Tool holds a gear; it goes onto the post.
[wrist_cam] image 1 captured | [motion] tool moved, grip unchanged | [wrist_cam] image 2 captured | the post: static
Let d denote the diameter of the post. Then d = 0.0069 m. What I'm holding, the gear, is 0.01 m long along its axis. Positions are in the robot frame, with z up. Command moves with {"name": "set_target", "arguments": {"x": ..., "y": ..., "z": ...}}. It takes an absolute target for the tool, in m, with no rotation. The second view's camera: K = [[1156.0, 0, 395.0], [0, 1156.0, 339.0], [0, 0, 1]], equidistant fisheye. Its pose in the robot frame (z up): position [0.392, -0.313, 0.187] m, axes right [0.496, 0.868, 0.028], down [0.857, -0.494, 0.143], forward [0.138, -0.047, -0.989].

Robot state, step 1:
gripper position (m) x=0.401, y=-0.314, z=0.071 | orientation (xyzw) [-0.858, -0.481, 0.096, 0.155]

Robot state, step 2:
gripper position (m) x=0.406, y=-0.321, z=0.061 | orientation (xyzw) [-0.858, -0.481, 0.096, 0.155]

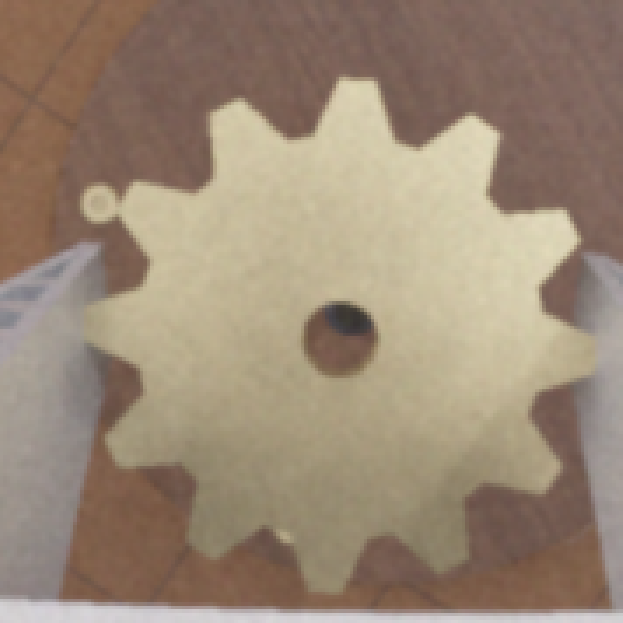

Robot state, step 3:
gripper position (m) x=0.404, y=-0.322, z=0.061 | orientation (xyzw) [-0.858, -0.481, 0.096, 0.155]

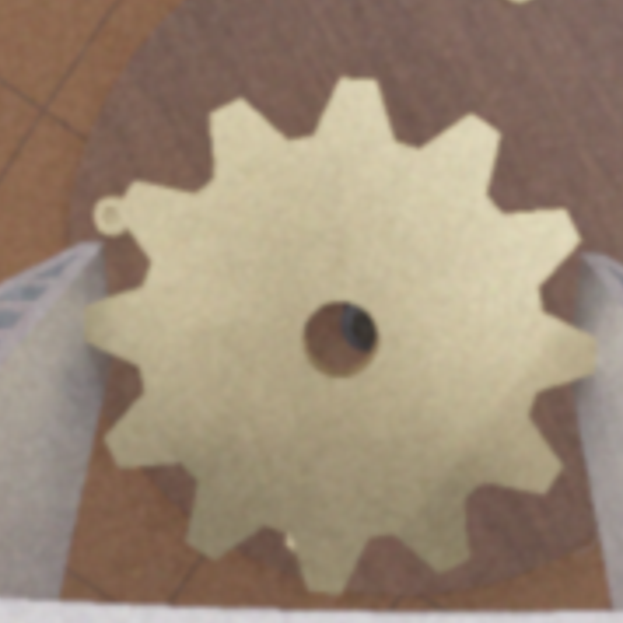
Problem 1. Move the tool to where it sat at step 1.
{"name": "set_target", "arguments": {"x": 0.401, "y": -0.314, "z": 0.071}}
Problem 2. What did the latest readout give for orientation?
[-0.858, -0.481, 0.096, 0.155]
